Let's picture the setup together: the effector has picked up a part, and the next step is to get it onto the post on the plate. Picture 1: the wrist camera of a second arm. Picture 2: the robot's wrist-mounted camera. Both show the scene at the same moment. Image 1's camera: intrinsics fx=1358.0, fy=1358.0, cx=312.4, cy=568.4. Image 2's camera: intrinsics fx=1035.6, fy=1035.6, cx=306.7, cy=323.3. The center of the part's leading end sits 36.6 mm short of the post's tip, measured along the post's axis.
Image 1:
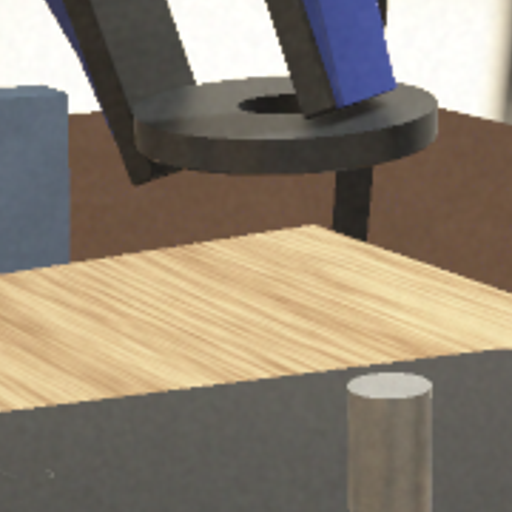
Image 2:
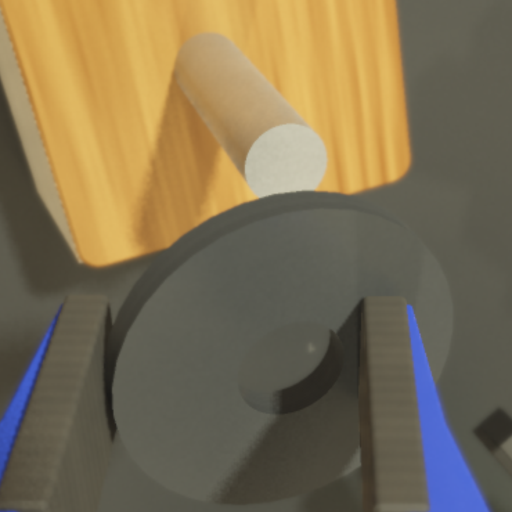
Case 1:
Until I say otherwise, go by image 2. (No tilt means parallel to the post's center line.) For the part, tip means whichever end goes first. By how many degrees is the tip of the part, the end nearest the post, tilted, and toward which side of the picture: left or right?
2.7° to the left
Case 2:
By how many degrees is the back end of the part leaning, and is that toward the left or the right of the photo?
2.7°, toward the right.
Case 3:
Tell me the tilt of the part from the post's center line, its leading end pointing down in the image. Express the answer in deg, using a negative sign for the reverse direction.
-4.0
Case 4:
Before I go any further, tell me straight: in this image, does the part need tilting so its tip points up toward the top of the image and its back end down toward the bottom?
No
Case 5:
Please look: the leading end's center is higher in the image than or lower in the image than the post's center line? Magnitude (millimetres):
lower, 7.2 mm
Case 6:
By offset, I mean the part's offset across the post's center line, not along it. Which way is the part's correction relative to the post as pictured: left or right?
Right
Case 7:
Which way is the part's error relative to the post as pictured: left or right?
Left
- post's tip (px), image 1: [389, 385]
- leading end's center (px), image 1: [286, 137]
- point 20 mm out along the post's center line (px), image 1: [389, 254]
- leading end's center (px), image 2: [278, 347]
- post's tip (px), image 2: [286, 165]
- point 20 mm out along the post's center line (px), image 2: [331, 221]
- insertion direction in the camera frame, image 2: [-0.32, -0.50, 0.80]
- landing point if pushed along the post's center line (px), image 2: [206, 220]
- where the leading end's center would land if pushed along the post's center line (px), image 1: [294, 384]
